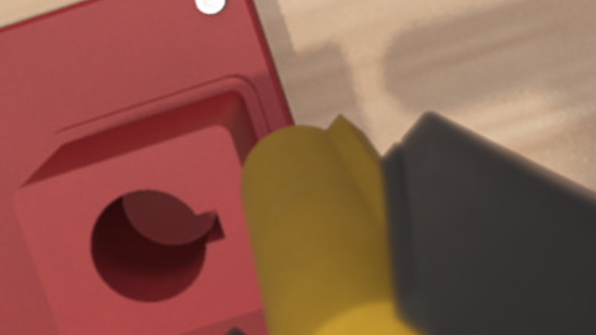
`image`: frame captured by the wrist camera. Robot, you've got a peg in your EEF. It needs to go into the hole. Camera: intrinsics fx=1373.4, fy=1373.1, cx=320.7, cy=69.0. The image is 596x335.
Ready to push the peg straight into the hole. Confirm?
Not yet. Swing the peg's rear end 6° to the left, pivoting on its tip. Roll it 32° clockwise, as seen from its rear end. Shift the peg 20.6 mm to the left and 10.6 mm toward the bottom of the picture. Then guide it straight in.
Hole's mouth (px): (148, 246)
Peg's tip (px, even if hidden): (300, 183)
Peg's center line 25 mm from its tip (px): (320, 234)
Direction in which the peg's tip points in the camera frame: [-0.10, -0.14, 0.98]
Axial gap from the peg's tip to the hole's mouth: 8.8 mm
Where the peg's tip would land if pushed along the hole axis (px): (301, 168)
